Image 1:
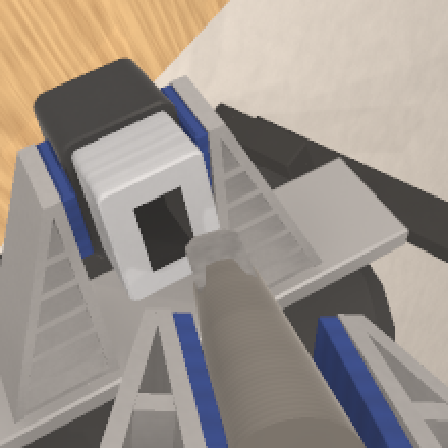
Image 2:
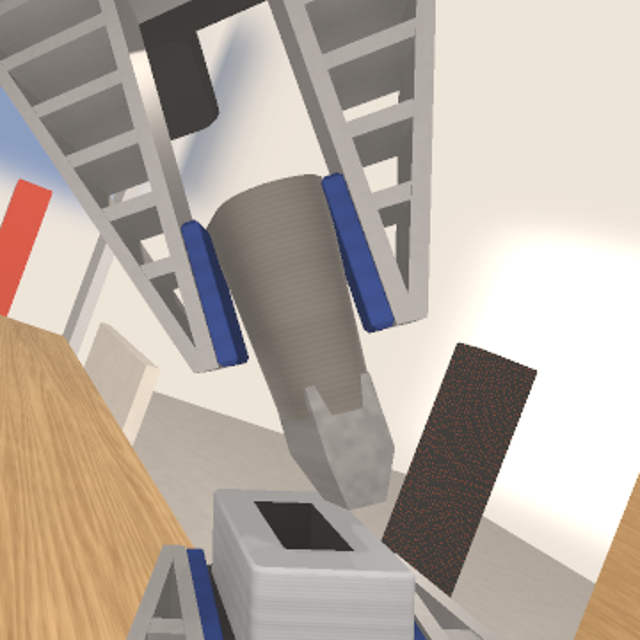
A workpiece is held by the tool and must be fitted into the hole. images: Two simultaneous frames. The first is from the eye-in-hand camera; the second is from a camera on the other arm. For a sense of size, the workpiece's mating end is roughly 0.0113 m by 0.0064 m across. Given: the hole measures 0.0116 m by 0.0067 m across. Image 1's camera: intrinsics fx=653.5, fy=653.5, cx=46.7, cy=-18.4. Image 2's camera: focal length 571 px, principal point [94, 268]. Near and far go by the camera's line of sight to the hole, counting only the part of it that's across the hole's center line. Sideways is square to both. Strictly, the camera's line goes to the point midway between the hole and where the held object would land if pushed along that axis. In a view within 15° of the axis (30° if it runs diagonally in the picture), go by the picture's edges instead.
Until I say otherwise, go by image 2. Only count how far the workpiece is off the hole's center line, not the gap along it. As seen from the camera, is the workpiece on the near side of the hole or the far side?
near
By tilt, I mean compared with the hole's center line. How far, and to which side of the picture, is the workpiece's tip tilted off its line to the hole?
18° to the right
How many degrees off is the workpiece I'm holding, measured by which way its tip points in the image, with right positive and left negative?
18°
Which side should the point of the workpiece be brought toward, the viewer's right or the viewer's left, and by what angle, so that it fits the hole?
The viewer's left, 18°
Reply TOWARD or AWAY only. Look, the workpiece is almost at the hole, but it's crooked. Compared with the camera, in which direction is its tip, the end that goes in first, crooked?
TOWARD
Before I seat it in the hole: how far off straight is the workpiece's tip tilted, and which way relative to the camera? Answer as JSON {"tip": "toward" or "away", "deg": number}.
{"tip": "toward", "deg": 7}
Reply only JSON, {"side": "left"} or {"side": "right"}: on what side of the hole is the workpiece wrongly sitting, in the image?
{"side": "right"}
